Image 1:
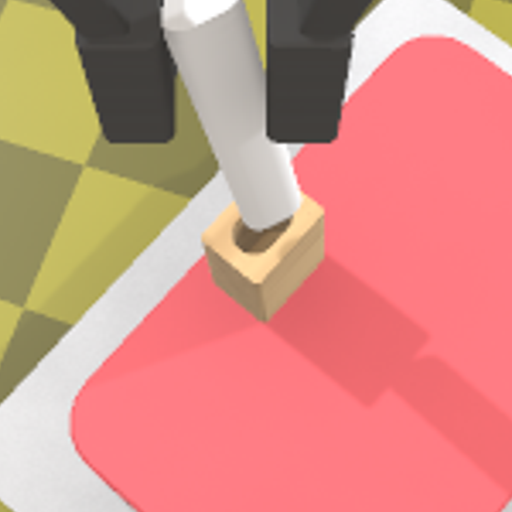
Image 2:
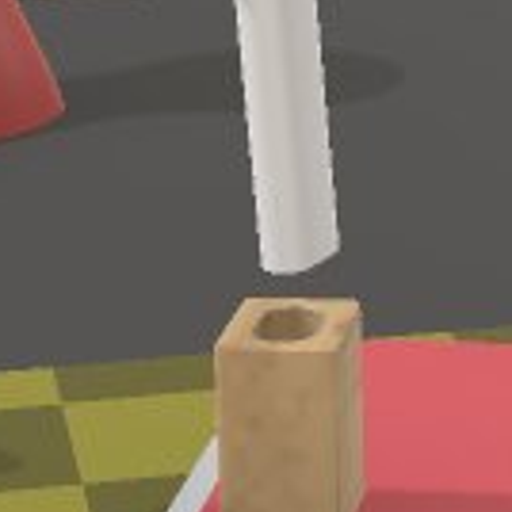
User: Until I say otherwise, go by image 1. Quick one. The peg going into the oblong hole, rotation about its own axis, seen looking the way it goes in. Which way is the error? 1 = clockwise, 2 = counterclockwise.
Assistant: 1
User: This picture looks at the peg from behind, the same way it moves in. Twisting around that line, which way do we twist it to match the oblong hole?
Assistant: Counterclockwise.
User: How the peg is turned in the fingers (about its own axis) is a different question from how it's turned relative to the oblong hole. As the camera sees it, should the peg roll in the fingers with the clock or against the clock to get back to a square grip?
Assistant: with the clock
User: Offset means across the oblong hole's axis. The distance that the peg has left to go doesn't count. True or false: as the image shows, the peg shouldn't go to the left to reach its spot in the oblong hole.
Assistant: False
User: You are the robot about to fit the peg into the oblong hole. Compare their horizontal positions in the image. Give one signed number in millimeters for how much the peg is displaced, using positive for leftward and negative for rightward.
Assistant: -2.0 mm
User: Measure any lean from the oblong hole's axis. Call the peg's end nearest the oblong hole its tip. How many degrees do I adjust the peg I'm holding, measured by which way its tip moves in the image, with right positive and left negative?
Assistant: -5°
